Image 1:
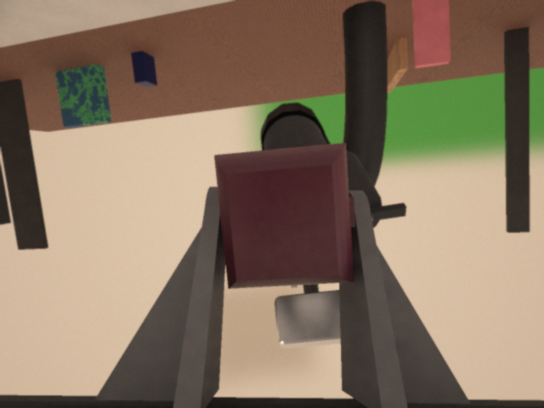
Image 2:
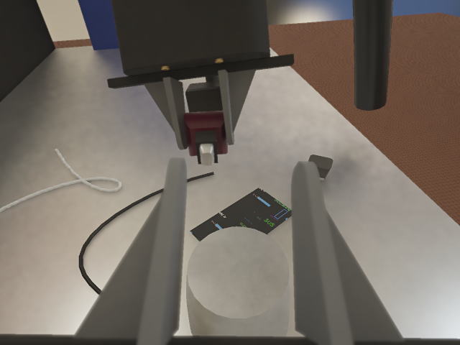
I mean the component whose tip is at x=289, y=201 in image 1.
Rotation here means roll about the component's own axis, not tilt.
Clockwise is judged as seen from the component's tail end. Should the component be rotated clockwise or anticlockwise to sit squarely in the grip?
Clockwise
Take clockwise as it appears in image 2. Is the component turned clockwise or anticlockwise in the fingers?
Clockwise
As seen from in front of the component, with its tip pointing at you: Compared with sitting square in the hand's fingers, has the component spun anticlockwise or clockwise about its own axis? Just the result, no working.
Clockwise
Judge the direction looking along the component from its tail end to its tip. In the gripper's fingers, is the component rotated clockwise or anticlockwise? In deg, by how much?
Anticlockwise, 7°
